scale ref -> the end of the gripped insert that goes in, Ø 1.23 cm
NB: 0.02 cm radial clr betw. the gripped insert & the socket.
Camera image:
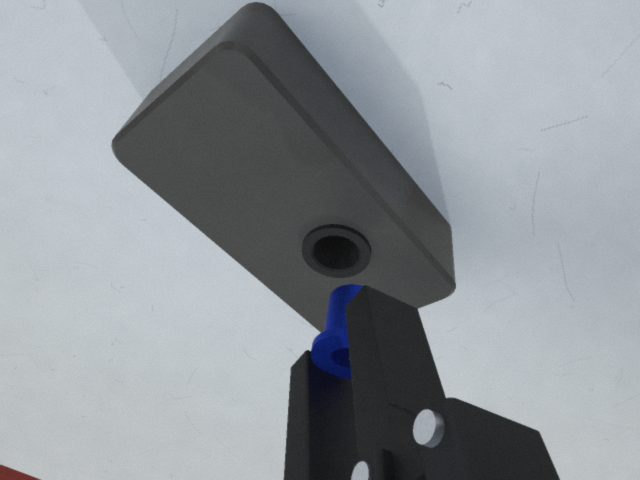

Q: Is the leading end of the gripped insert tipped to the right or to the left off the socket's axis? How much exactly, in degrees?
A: 0°
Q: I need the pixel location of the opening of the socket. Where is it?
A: (335, 254)
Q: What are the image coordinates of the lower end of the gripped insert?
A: (354, 301)
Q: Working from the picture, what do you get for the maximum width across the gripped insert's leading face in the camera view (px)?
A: 50 px
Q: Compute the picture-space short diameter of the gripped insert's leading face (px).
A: 32 px
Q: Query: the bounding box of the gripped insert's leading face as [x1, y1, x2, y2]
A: [329, 284, 379, 317]
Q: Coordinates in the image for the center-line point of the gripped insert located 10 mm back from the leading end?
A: (350, 334)
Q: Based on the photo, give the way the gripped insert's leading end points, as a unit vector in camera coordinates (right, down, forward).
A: [0.14, -0.68, 0.72]
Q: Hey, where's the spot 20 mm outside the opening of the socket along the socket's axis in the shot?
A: (326, 312)
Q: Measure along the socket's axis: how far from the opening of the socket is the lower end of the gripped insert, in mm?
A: 15.3 mm
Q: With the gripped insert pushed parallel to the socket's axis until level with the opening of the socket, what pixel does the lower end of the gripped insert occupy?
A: (359, 257)
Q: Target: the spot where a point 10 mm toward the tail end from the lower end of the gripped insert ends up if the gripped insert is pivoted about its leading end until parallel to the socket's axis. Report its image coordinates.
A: (350, 334)
